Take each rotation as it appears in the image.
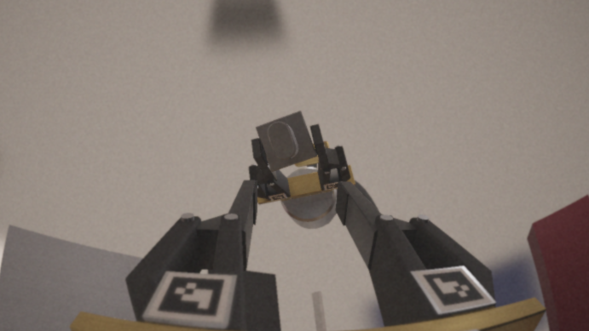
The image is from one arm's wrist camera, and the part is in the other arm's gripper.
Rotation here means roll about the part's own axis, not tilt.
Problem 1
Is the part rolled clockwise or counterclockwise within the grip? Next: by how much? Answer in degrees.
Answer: Counterclockwise, 7°
